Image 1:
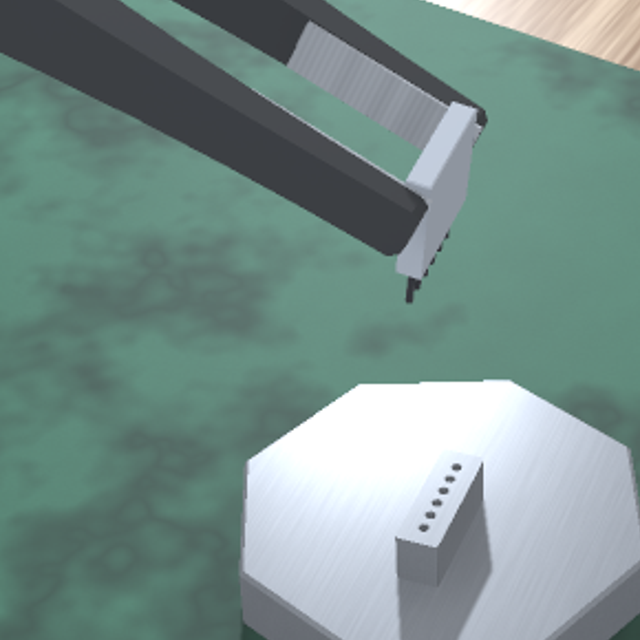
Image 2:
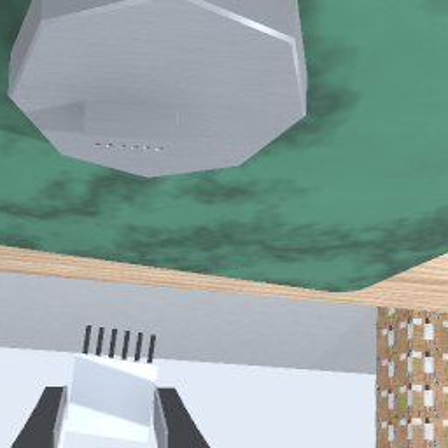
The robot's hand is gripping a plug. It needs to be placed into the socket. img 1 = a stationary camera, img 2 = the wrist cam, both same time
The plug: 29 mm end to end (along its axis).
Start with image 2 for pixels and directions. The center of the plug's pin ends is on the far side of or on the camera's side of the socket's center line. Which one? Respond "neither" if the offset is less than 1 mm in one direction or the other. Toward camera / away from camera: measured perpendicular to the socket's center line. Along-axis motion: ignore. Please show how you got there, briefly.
Image 2: tip at (121, 330), socket at (128, 146)
Image 1: tip at (427, 268), socket at (440, 496)
Let g be the gap along the axis, d the offset away from image 2's camera, and s the offset to the right in image 2
s ≈ 0.2 mm
In image 2 it looks 45.1 mm out along the axis: 0.88 g + 0.48 d = 45.1
In image 1 it looks -1.5 mm across the axis (right is positive): 0.94 d + 0.35 s = -1.5
Solving: g = 52.2 mm, d = -1.7 mm
So: Camera's side
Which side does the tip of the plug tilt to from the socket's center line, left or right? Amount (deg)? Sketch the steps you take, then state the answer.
Tip at (121, 330)
20 mm back along its center line: (110, 404)
If it were straight, that would be at (118, 404)
The difference has a component of 7.2 px left
At about 3.74 px/mm, that's 7.2 / 3.74 = 1.9 mm
Its tail end leans asin(1.9 / 20) = 5° that way, so its tip points right
So: 5 degrees right
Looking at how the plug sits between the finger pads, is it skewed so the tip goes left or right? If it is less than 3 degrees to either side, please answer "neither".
Right
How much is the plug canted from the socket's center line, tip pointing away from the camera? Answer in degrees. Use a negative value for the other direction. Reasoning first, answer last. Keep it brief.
If it were straight, the plug would be seen about 77° from end-on
It's seen about 85° from end-on
Its tail end leans 85 - 77 = 8° away from the camera, so its tip points towards the camera
So: -8
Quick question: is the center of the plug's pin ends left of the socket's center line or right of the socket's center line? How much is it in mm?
0.2 mm right
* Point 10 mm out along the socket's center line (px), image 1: (439, 456)
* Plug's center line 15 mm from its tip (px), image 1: (434, 204)
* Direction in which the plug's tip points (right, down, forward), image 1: [-0.08, 0.72, 0.69]
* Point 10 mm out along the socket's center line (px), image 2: (127, 181)
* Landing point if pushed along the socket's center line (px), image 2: (129, 143)
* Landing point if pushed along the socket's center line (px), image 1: (432, 494)
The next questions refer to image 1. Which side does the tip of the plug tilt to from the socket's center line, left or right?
Left
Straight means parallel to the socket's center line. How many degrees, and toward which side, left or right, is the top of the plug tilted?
6 degrees, right
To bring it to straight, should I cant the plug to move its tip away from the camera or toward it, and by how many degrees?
Tip toward the camera, 8°
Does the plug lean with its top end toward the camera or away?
toward
